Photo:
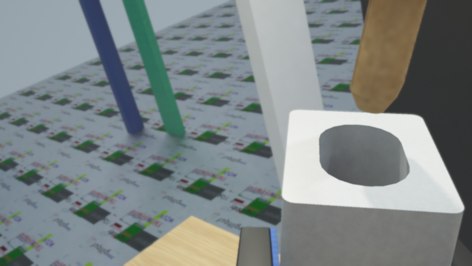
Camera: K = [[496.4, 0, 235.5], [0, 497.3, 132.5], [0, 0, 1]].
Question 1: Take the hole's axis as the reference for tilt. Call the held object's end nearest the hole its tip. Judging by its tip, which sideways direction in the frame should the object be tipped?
Right
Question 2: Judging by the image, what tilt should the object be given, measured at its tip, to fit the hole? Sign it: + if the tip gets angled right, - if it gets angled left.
7°
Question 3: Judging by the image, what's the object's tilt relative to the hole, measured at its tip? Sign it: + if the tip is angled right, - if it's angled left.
-7°
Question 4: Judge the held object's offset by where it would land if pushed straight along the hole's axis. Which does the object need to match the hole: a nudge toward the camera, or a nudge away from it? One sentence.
It needs a nudge toward the camera.
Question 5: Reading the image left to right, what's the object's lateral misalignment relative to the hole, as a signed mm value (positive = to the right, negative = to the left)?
+1.0 mm
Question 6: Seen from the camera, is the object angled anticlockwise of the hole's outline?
No
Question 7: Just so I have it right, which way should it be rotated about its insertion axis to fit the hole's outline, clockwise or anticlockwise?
Anticlockwise
